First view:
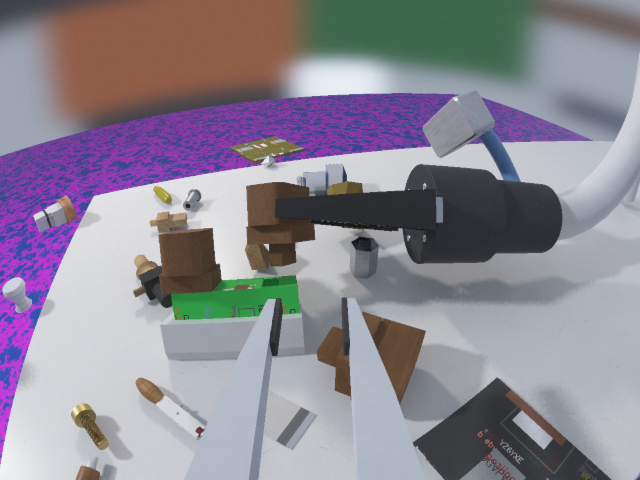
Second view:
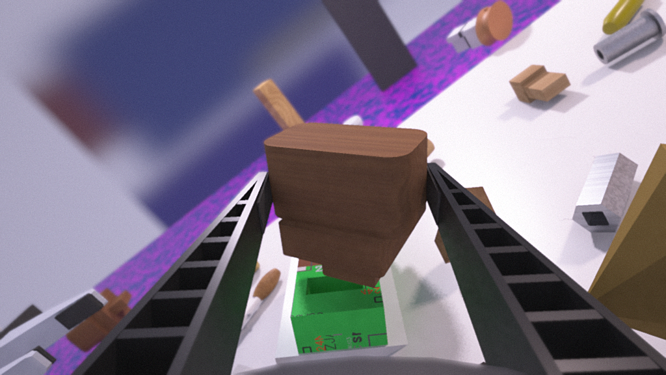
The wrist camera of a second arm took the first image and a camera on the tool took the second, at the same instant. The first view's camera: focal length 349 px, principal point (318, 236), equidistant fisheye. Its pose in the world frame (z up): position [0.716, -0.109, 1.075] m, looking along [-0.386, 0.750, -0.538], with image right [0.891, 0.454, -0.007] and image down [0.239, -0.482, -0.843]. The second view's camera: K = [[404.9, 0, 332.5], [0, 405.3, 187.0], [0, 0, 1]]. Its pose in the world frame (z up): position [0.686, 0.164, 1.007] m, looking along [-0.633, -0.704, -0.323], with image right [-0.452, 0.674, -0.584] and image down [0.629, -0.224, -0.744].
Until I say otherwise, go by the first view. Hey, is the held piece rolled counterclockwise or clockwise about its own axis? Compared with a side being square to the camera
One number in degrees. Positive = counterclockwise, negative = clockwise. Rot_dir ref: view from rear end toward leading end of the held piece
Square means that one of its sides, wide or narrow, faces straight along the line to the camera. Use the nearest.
-28

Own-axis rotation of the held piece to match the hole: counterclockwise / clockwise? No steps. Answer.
counterclockwise

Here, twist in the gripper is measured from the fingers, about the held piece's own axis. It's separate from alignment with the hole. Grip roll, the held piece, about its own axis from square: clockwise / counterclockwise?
clockwise

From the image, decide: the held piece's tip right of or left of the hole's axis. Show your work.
Leading end at (283, 264), hole at (270, 282)
Gap along the axis ≈ 10.1 mm
Pushed straight in, it lands at (284, 278)
Its miss has a component of 14.2 px right
Scale that way ≈ 1.44 px/mm
Offset = 14.2 / 1.44 = 9.9 mm
Answer: right

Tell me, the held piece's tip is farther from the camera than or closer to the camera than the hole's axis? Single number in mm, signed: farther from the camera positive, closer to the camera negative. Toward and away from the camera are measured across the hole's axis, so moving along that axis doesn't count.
8.4

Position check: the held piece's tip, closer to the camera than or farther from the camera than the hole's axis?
farther

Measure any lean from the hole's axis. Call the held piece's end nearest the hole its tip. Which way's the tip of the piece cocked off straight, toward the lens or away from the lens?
Toward
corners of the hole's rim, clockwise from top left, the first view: (263, 279), (279, 278), (278, 285), (261, 286)
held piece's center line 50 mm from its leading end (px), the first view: (279, 193)
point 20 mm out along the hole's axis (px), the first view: (268, 253)
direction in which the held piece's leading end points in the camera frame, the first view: [0.06, 1.00, 0.02]
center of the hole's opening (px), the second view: (334, 283)
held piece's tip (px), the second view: (353, 274)
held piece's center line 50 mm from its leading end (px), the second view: (344, 150)
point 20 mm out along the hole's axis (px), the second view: (327, 241)
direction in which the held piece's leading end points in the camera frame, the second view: [0.08, 0.91, 0.41]
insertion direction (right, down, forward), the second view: [0.14, 0.91, 0.40]
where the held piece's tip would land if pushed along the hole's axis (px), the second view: (356, 295)
